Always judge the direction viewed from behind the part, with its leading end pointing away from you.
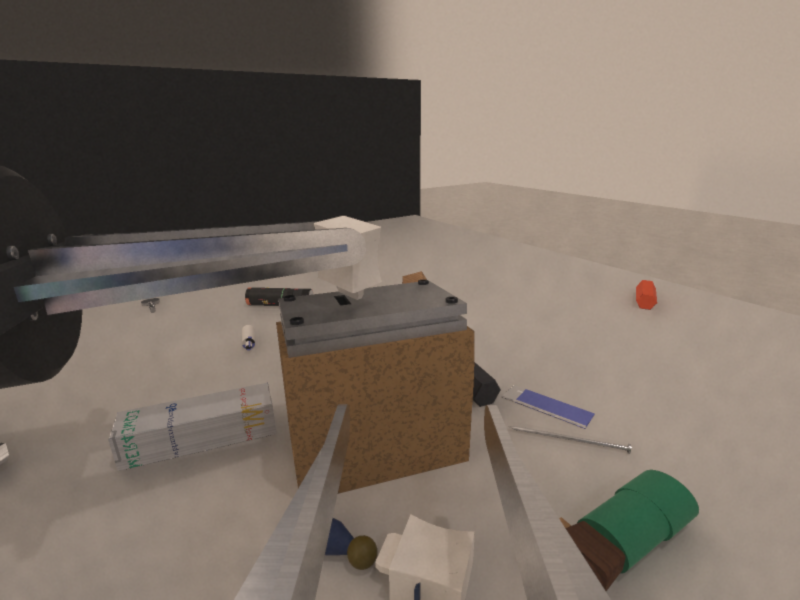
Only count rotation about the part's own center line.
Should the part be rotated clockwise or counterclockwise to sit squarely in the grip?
Clockwise

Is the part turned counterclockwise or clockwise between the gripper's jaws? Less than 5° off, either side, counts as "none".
Counterclockwise
